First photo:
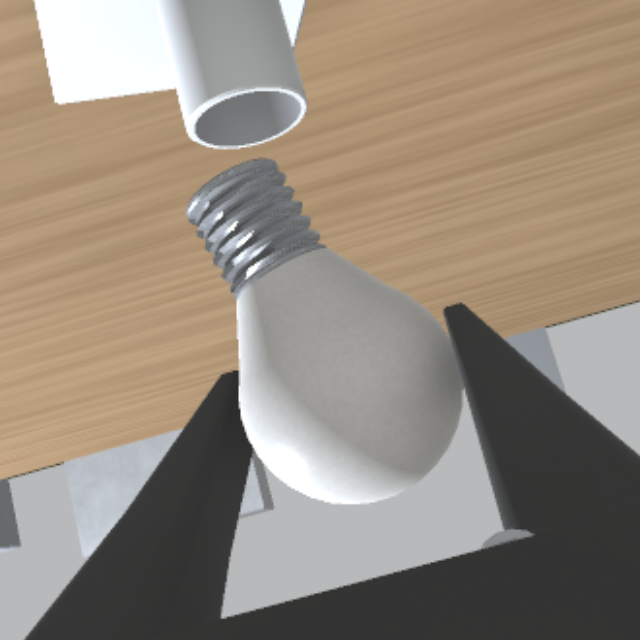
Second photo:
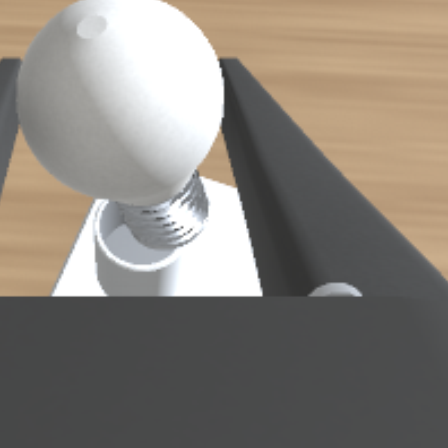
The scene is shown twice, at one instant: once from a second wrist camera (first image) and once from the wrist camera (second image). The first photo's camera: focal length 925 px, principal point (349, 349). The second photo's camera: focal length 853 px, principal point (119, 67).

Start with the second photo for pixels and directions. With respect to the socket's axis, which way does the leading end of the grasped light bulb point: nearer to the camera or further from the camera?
Nearer

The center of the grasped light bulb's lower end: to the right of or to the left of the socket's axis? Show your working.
Leading end at (168, 214), socket at (141, 225)
Gap along the axis ≈ 11.5 mm
Pushed straight in, it lands at (165, 238)
Its miss has a component of 25.0 px to the right
Scale that way ≈ 4.79 px/mm
Offset = 25.0 / 4.79 = 5.2 mm
=> Right

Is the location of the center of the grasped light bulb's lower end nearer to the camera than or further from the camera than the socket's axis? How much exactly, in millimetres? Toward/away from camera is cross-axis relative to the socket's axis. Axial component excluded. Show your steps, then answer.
The second photo: leading end at (168, 214), socket at (141, 225)
The first photo: leading end at (230, 187), socket at (248, 119)
Let g be the gap along the axis, d the offset away from the second photo's camera, and s the offset to the right in the second photo
s ≈ 5.2 mm
In the second photo it looks 2.4 mm out along the axis: 0.42 g + 0.91 d - 0.03 s = 2.4
In the first photo it looks 9.3 mm out along the axis: 0.89 g + 0.45 d + 0.03 s = 9.3
Solving: g = 11.5 mm, d = -2.5 mm
=> 2.5 mm nearer

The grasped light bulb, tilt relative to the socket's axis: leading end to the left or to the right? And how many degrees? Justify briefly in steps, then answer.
Leading end at (168, 214)
50 mm back along its center line: (99, 46)
If it were straight, that would be at (183, 66)
The difference has a component of 86.0 px to the left
At about 6.58 px/mm, that's 86.0 / 6.58 = 13.1 mm
Its back end leans asin(13.1 / 50) = 15° that way, so its leading end points to the right
=> 15° right

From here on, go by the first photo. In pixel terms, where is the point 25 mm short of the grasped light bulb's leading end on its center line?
(309, 321)

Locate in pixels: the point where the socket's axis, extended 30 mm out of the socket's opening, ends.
(293, 291)

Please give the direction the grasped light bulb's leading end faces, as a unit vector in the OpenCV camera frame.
[-0.51, -0.85, 0.12]

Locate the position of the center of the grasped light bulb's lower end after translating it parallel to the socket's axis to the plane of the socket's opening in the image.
(214, 121)
